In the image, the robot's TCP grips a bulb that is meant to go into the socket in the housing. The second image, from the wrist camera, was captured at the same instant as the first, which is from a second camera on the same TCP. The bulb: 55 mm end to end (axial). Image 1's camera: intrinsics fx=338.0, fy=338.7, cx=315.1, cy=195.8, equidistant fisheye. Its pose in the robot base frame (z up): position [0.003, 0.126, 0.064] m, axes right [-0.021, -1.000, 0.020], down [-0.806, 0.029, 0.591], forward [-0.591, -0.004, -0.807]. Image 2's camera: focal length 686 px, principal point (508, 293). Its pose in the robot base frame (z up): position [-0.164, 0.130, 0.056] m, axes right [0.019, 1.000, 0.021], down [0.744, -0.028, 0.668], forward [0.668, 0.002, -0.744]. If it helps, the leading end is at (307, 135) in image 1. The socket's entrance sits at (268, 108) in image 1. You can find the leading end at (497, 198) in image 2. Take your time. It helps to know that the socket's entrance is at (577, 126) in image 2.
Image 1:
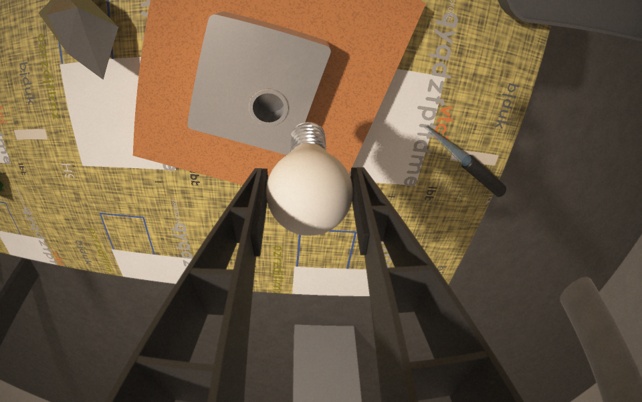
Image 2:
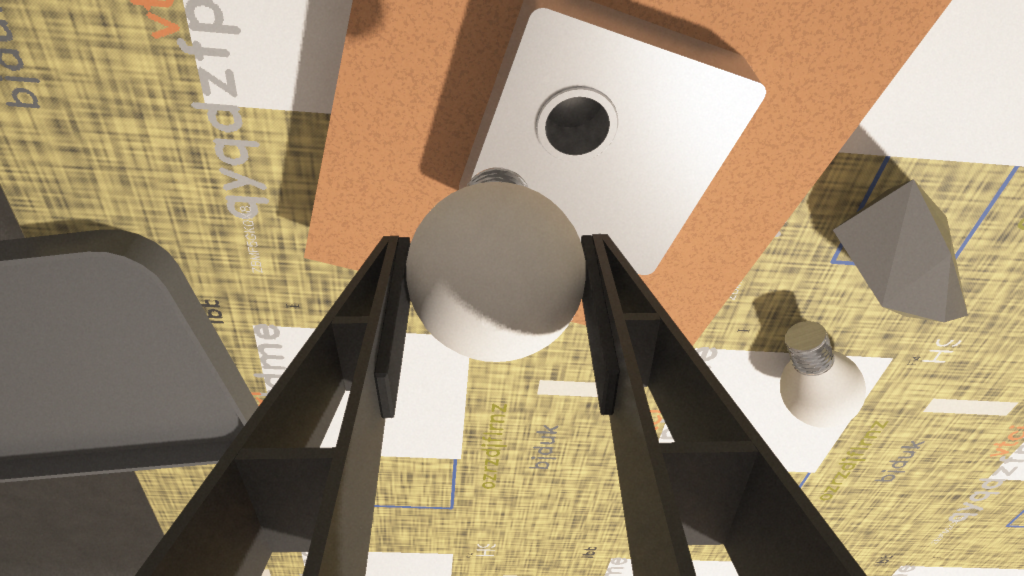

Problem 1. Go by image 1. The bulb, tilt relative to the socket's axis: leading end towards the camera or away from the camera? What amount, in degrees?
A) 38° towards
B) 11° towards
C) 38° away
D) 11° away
B
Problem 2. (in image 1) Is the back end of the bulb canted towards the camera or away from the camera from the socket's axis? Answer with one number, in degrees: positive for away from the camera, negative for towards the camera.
11
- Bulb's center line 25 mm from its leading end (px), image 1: (308, 170)
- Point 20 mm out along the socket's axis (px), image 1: (264, 121)
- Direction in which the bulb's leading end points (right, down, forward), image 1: [-0.03, -0.74, 0.67]
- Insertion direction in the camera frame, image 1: [-0.02, -0.59, 0.81]
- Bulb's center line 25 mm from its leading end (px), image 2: (496, 243)
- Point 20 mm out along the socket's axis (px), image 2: (584, 163)
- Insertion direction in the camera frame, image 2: [-0.02, -0.67, 0.74]
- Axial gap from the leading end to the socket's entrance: 36.5 mm
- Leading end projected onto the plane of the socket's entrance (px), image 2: (496, 126)
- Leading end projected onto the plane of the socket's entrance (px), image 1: (307, 108)
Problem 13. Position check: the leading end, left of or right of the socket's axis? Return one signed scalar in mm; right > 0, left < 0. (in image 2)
-22.9
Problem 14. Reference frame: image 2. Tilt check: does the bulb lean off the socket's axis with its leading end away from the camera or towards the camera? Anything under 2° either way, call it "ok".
Away
